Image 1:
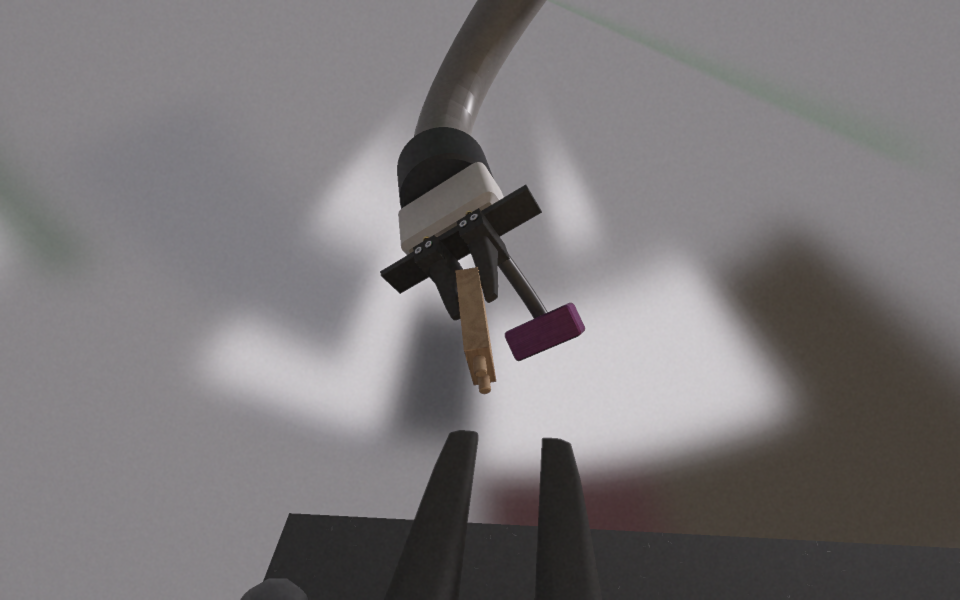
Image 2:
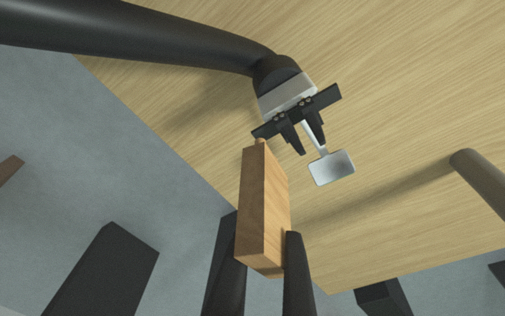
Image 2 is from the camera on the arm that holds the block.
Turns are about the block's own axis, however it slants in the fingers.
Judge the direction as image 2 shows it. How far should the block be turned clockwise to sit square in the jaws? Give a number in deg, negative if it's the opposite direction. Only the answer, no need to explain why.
22
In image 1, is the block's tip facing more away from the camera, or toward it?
Toward
